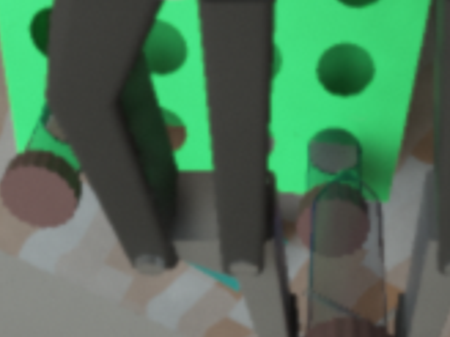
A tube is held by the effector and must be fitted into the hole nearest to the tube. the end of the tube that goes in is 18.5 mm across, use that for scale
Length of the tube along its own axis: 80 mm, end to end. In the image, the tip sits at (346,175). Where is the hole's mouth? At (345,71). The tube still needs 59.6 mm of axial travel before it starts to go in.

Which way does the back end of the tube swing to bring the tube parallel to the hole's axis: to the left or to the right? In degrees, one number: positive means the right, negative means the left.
0

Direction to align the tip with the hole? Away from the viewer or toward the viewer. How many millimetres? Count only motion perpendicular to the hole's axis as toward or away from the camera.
0.2 mm away
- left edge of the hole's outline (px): (316,71)
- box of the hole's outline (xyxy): [316, 42, 375, 98]
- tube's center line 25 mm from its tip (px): (346,230)
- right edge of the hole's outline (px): (375,70)
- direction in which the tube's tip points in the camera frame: [0.01, -0.72, 0.69]
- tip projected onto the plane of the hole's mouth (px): (345,70)
